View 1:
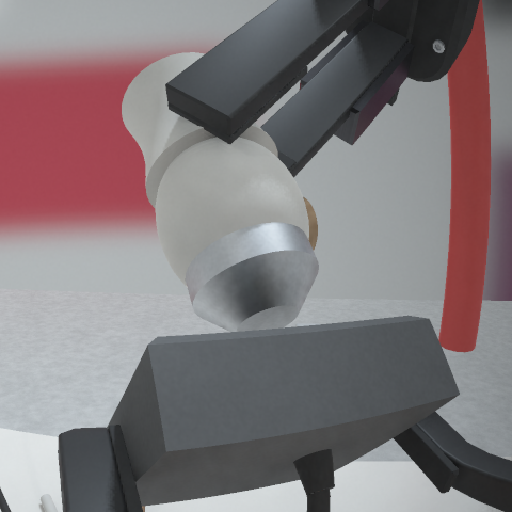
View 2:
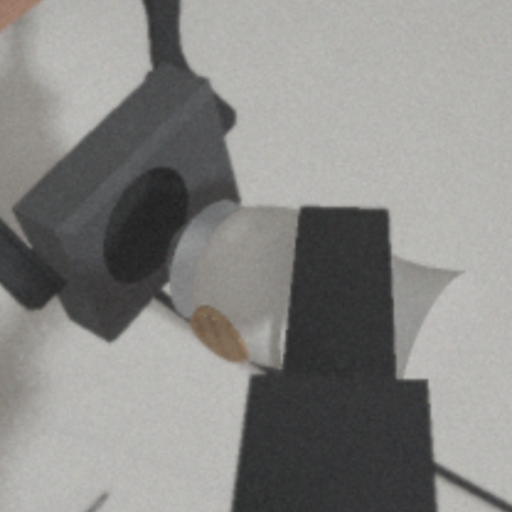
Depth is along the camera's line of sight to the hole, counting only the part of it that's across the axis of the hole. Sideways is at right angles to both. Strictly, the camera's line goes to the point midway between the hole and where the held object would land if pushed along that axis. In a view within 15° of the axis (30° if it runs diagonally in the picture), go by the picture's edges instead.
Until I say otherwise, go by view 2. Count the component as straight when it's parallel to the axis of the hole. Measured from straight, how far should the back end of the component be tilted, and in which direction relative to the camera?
2°, away from the camera
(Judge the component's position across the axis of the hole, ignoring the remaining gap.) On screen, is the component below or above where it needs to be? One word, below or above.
below
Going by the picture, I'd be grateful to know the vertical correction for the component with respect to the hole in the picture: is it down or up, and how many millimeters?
Up, 1.2 mm
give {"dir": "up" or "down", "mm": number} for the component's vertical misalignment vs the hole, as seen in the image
{"dir": "down", "mm": 1.2}
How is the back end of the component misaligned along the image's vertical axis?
Tilted up
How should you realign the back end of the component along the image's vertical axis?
Tilt it down
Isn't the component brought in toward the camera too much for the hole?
No
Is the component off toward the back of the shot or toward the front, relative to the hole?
Toward the back
